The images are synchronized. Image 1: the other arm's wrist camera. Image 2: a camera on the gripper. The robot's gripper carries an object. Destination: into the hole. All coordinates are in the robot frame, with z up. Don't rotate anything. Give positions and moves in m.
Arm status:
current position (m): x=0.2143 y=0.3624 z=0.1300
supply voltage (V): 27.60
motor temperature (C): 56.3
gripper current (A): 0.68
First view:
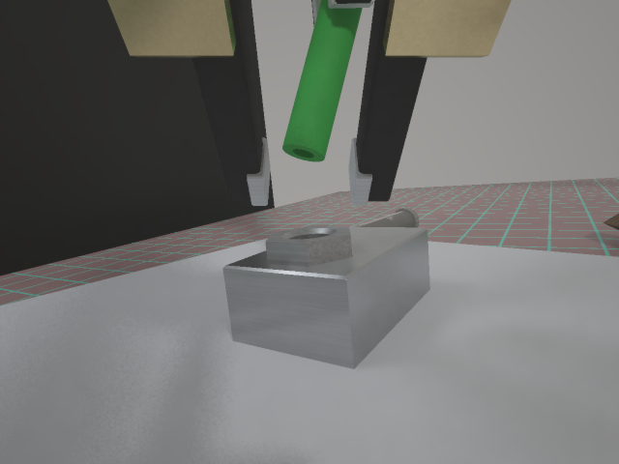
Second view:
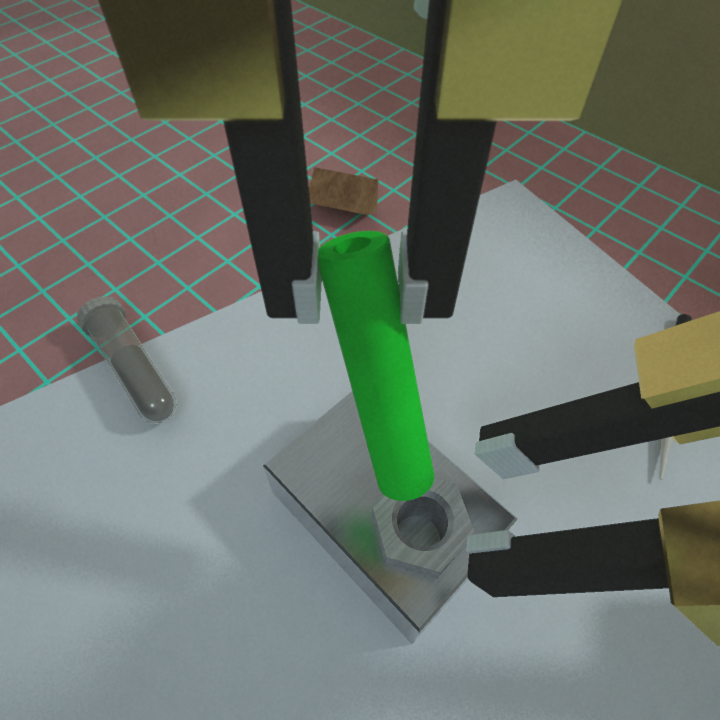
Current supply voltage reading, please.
27.60 V
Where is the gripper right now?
x=0.2143 y=0.3624 z=0.1300
